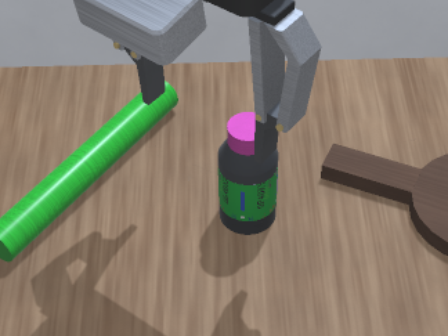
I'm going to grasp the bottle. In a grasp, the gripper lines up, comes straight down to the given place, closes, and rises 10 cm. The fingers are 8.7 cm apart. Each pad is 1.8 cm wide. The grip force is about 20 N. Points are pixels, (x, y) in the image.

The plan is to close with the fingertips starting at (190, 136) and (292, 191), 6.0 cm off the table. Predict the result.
It's held firmly, and lifts cleanly.
